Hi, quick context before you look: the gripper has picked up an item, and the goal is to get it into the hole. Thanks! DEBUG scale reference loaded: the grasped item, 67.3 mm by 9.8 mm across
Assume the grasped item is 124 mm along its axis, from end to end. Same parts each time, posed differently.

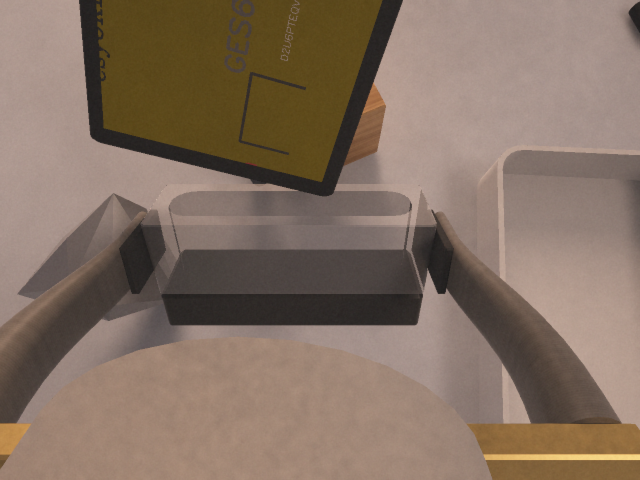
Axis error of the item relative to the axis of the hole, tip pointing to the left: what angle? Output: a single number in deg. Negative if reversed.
+15

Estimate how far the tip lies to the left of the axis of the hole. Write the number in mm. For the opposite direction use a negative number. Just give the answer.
+20

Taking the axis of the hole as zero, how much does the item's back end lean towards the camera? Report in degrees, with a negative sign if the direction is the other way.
+8

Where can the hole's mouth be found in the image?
(290, 202)

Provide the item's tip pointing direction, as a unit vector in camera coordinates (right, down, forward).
[-0.27, 0.73, 0.63]

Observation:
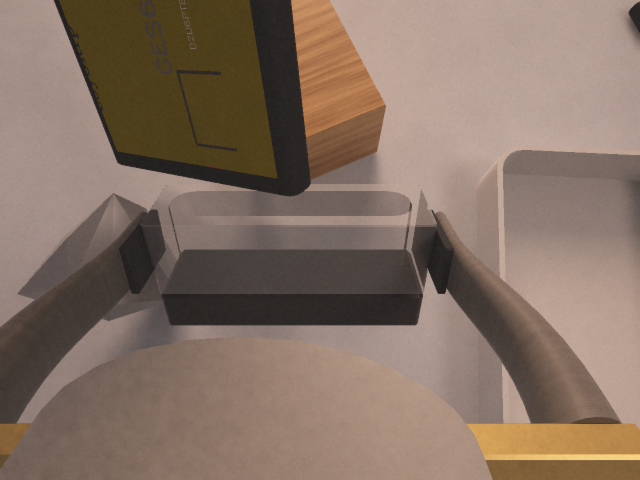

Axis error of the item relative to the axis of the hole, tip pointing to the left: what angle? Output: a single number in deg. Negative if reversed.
-5

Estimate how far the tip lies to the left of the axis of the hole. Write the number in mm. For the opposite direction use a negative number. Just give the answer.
+24

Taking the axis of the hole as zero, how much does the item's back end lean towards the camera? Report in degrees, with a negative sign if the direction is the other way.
-1

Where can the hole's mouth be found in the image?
(290, 202)

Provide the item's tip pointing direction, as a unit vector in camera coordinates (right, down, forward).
[0.09, 0.81, 0.57]

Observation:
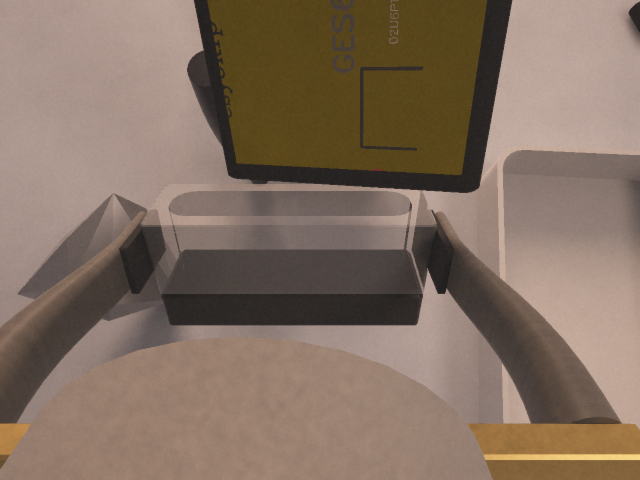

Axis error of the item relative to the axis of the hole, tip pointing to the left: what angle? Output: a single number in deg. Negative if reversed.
-3

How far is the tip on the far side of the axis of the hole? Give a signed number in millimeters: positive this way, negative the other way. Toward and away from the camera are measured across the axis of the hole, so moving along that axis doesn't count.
-8

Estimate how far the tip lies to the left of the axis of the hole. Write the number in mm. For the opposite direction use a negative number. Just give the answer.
-16

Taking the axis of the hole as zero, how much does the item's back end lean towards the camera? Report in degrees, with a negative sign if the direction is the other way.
-1

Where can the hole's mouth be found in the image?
(290, 202)

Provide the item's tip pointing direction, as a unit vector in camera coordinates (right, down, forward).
[0.06, 0.82, 0.56]

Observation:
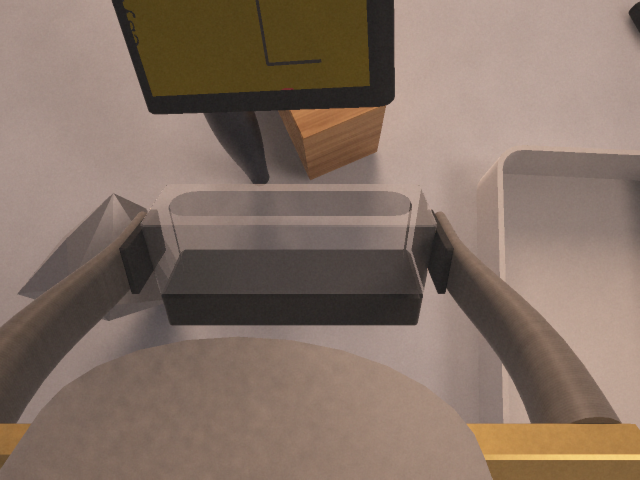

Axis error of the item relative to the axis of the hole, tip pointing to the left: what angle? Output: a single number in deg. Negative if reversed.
-6

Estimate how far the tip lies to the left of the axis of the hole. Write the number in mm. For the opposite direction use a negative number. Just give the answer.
+6

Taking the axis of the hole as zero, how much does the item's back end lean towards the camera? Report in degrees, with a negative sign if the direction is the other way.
-2

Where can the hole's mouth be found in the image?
(290, 202)

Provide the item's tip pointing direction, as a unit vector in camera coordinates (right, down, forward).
[0.11, 0.83, 0.55]

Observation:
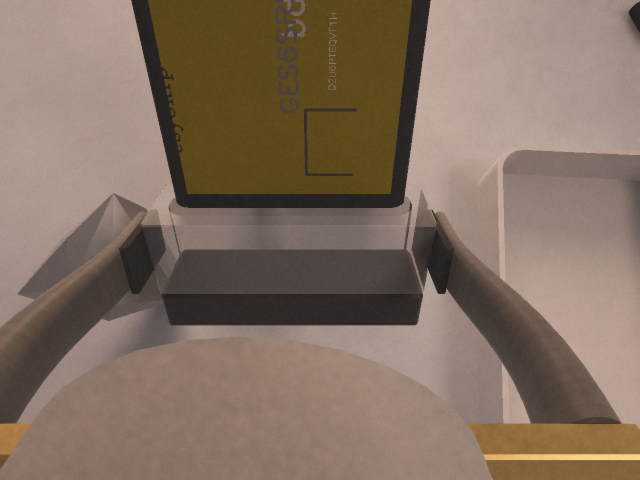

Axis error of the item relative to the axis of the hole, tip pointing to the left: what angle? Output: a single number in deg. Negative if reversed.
0

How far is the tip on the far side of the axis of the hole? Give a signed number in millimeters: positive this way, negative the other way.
0

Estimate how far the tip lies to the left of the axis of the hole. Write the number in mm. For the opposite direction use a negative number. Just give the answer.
0

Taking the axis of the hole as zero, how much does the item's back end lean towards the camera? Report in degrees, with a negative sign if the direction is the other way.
0

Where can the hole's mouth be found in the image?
(290, 202)

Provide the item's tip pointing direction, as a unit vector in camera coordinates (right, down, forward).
[0.00, 0.82, 0.58]

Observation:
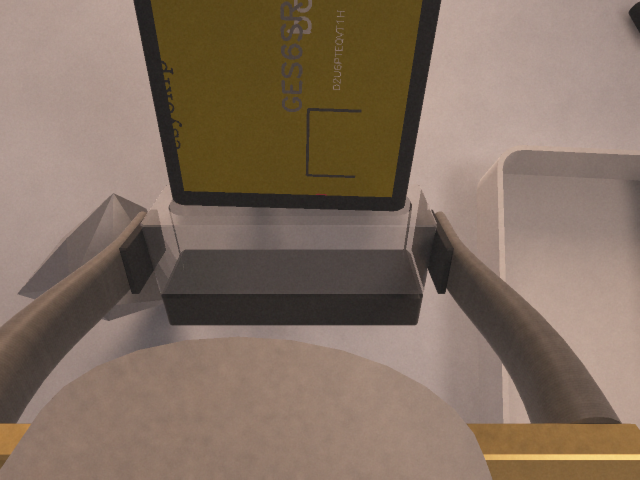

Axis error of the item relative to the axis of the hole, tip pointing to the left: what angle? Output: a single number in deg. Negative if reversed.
+2

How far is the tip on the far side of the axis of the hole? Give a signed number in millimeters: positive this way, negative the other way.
-2

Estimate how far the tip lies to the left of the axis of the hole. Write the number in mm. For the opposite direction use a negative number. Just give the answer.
0

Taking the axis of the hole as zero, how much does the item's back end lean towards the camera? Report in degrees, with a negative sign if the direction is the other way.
+1

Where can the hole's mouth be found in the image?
(290, 202)

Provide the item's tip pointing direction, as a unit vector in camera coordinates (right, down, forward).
[-0.03, 0.81, 0.59]

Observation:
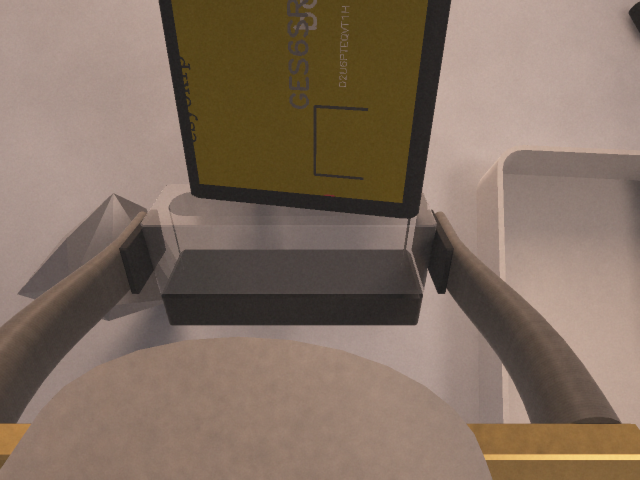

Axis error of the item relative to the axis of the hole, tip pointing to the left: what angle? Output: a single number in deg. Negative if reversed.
+1

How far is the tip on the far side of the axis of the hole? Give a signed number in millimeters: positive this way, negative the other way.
-3

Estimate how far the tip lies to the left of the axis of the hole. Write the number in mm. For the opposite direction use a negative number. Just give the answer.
-3

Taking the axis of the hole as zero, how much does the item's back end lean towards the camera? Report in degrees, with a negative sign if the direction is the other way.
-3

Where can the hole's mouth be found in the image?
(290, 202)

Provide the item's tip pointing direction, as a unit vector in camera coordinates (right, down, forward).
[-0.01, 0.85, 0.53]

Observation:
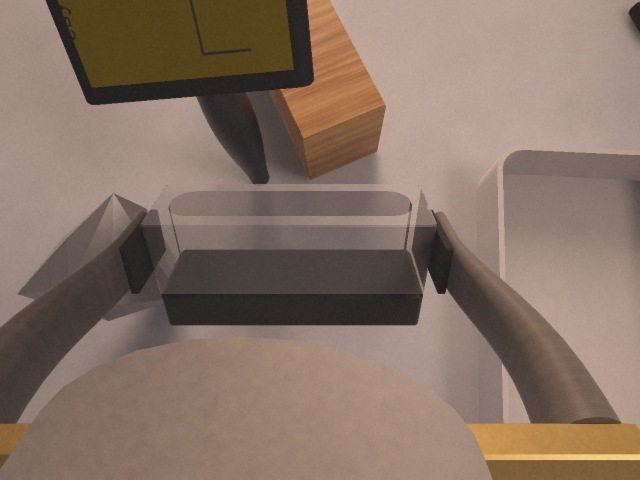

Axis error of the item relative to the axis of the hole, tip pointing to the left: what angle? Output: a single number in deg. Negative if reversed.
-5

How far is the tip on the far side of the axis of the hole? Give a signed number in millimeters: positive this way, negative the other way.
+20

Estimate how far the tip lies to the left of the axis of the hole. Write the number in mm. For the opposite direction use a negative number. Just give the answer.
+23

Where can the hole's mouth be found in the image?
(290, 202)

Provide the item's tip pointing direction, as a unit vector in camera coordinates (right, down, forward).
[0.09, 0.81, 0.57]
